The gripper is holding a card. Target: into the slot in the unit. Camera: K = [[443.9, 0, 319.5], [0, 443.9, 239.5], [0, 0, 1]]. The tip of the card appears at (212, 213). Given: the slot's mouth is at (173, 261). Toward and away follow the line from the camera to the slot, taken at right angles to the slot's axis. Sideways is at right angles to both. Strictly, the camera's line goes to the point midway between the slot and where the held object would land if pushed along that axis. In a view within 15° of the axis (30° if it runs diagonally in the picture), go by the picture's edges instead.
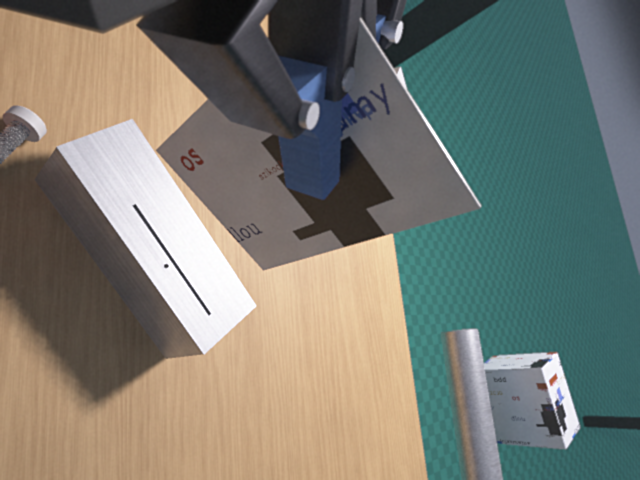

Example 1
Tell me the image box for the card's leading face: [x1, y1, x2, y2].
[158, 152, 261, 268]

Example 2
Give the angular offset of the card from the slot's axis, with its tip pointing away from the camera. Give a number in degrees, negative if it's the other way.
4

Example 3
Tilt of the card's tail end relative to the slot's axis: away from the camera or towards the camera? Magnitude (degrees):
4 degrees towards

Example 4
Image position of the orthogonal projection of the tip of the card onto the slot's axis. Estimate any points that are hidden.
(228, 235)

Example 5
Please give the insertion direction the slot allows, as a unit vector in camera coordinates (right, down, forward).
[-0.67, 0.24, 0.70]

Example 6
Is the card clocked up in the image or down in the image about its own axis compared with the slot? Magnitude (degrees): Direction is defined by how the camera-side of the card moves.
10 degrees down

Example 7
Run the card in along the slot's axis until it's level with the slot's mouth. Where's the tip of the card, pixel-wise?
(159, 242)

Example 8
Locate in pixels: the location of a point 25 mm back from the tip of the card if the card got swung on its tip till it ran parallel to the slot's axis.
(254, 189)

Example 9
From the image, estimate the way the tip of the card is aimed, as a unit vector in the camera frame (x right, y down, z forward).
[-0.64, 0.21, 0.74]

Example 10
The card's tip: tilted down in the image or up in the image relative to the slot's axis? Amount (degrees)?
0 degrees

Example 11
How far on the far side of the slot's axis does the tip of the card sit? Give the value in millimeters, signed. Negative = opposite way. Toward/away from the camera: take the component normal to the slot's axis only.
-1.2

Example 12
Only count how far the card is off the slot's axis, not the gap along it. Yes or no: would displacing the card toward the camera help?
No

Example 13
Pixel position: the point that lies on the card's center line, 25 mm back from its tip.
(251, 192)

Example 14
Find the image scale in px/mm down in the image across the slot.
2.4

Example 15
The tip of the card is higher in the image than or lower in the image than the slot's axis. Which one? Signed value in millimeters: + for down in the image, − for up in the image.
-9.2

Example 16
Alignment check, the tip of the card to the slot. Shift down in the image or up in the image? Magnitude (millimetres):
9.2 mm down

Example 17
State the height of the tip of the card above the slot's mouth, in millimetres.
42.9
